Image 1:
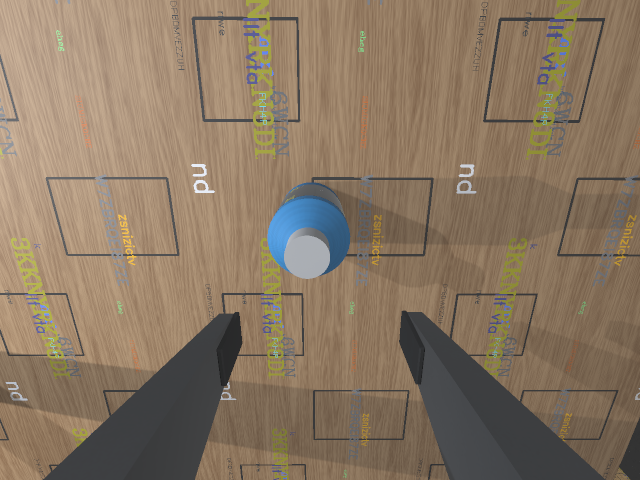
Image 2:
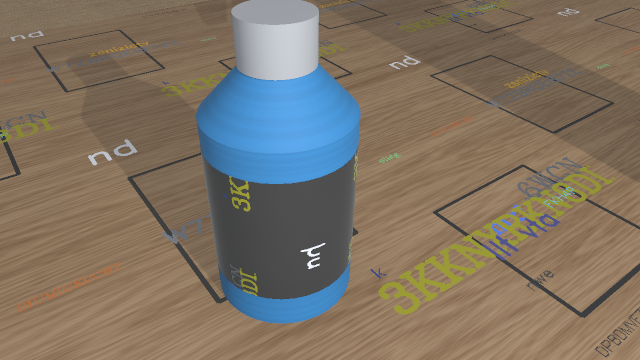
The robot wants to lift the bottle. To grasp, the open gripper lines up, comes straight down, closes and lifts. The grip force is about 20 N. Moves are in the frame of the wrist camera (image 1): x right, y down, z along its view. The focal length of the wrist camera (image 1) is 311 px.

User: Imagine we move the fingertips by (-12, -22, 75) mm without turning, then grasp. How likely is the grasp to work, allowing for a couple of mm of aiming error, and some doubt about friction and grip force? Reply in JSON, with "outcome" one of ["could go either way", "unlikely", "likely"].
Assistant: {"outcome": "could go either way"}

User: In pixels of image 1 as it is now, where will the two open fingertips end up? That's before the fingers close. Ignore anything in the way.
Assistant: (251, 264) and (354, 263)

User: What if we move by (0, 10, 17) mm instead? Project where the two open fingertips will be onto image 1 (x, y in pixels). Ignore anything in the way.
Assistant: (249, 338) and (391, 337)

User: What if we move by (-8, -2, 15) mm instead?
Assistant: (233, 314) and (376, 313)
